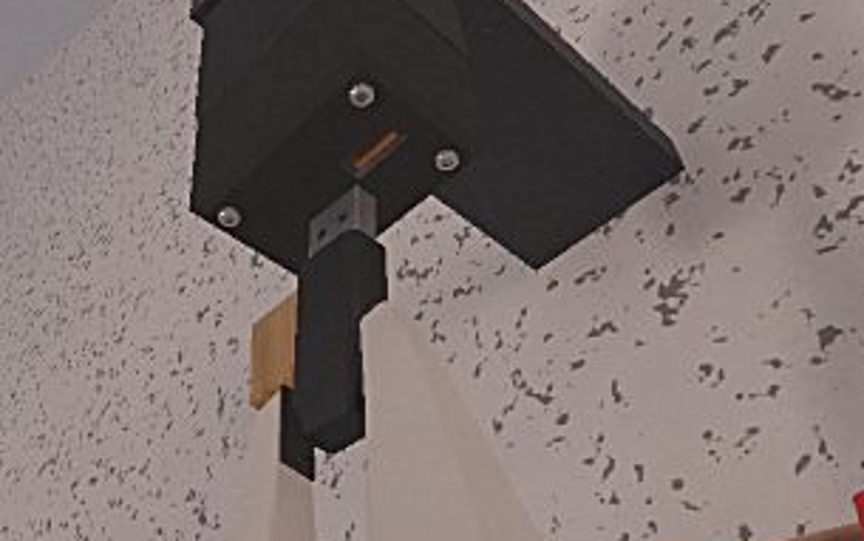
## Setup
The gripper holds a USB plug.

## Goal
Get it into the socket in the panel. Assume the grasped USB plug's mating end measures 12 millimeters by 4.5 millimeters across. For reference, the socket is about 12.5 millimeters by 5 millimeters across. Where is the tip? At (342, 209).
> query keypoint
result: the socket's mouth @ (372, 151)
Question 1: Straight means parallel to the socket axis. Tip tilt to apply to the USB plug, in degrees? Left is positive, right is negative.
+3°
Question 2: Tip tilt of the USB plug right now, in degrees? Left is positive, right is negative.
-3°
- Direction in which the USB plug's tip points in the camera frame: [0.04, -0.74, 0.67]
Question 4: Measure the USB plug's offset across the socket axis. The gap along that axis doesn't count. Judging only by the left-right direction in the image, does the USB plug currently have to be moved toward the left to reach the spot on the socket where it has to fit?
No
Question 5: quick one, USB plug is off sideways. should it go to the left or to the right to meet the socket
to the right
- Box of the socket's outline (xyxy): [338, 121, 408, 179]
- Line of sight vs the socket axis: 38°
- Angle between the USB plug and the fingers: 13°
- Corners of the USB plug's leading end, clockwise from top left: (309, 221), (356, 184), (375, 197), (328, 234)
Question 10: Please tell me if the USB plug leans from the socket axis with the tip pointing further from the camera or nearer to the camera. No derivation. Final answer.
Nearer
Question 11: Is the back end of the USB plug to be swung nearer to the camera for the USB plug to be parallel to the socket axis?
Yes
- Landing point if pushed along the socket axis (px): (339, 180)
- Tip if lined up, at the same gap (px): (376, 180)
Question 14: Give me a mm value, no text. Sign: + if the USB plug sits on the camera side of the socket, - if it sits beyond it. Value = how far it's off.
-6
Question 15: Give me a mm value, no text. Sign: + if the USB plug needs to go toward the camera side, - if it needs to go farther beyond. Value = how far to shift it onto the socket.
6
